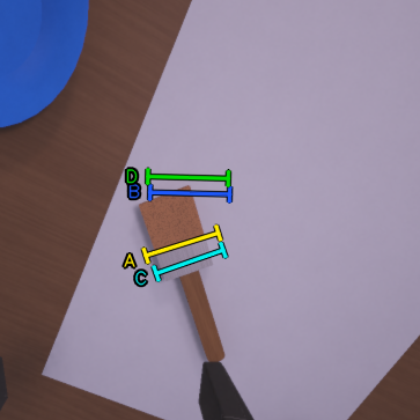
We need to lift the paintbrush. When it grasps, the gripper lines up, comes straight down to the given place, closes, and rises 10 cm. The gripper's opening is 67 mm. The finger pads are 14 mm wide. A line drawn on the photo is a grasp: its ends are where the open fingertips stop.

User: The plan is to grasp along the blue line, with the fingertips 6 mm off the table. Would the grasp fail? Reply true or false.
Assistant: true
